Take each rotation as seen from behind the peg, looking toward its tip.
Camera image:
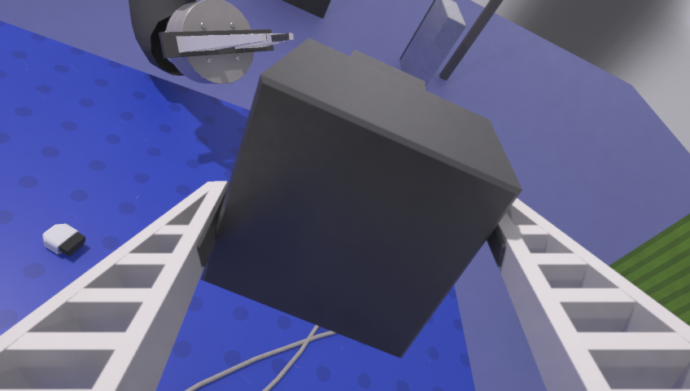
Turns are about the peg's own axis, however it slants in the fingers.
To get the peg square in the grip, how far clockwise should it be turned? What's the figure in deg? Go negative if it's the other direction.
-22.3
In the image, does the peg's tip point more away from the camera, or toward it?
away
